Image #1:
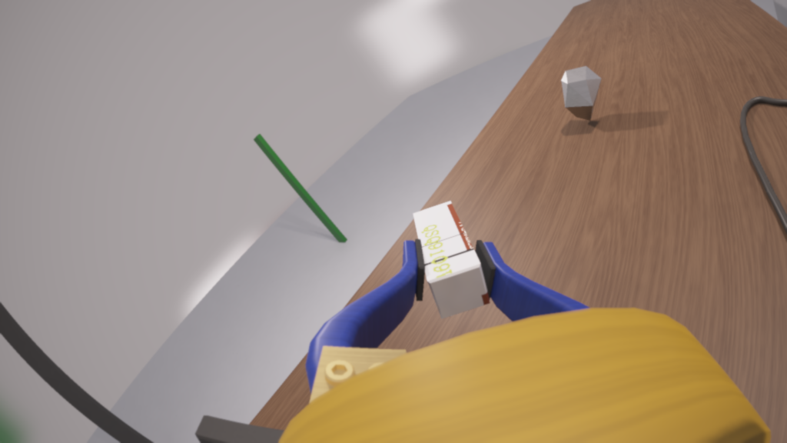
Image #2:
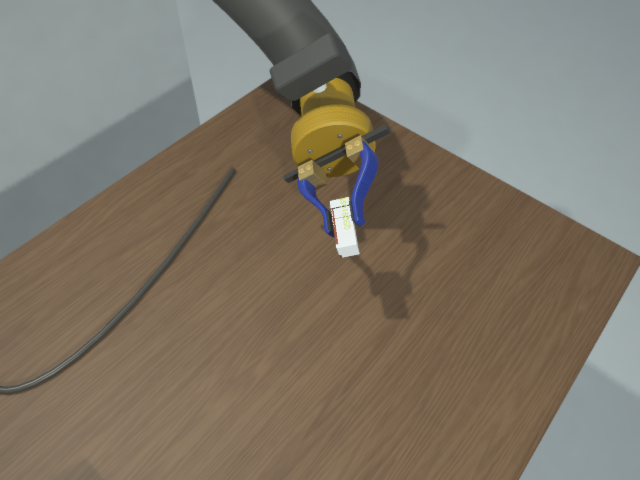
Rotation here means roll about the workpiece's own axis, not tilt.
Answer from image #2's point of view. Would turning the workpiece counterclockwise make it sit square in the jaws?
Yes
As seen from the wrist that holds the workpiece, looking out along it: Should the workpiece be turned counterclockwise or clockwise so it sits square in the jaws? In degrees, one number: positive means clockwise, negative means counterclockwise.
+21
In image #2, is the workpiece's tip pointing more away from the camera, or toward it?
Toward
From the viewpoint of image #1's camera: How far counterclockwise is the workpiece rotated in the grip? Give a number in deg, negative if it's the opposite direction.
+21
